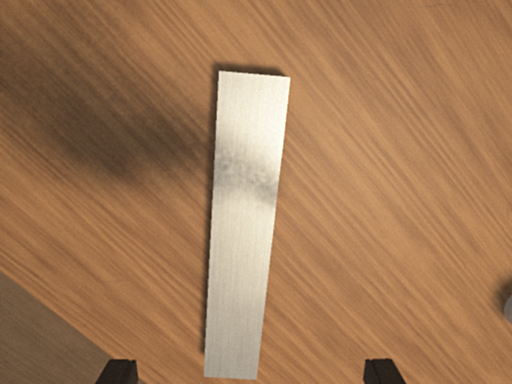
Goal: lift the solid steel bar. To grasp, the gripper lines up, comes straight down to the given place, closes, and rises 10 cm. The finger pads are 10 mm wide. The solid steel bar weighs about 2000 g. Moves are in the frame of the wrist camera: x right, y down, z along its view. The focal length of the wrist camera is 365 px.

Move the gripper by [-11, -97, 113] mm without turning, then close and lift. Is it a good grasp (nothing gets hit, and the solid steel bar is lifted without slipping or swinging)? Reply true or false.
false

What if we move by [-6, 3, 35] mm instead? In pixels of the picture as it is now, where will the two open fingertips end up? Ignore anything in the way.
[148, 340] and [330, 339]

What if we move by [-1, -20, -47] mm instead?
[73, 380] and [410, 379]
